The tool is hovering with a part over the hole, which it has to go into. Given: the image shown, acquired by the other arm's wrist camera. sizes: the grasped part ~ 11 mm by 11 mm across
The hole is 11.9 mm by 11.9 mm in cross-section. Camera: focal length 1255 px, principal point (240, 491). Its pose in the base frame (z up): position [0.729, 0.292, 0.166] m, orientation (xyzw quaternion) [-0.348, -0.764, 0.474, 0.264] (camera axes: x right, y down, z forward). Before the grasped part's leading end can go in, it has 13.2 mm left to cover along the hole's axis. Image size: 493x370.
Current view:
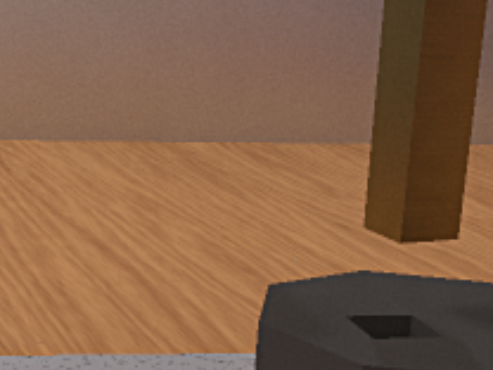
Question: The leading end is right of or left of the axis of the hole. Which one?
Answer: Right
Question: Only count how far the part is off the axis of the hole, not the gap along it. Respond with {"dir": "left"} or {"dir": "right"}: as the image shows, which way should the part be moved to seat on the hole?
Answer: {"dir": "left"}
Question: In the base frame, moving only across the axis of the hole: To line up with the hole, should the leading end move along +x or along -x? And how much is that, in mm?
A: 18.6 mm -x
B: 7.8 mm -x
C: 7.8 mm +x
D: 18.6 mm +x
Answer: C
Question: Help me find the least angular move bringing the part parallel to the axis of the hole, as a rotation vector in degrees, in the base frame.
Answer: [-1, -1, 0]
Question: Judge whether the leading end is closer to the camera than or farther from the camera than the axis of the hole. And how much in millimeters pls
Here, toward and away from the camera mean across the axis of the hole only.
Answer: Farther, 8.6 mm
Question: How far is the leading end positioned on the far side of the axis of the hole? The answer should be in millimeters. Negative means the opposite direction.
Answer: +8.6
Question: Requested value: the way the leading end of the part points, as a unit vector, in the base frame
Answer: [-0.02, 0.01, -1.00]
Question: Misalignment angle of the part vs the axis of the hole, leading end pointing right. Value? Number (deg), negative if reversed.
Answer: +1.3
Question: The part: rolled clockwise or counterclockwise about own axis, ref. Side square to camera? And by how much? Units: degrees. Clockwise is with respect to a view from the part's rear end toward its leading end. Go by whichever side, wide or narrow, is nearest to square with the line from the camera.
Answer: Counterclockwise, 34.6 deg
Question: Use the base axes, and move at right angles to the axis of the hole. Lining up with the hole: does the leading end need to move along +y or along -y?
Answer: +y
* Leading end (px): (410, 233)
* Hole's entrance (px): (393, 326)
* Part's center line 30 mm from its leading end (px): (431, 36)
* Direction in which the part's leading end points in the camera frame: [-0.05, 0.91, 0.42]
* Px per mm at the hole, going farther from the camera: 1.8
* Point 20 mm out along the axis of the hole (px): (409, 200)
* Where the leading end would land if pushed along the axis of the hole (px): (400, 312)
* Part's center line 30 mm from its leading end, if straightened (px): (435, 36)
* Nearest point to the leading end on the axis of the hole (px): (403, 244)
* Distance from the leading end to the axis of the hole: 8.6 mm
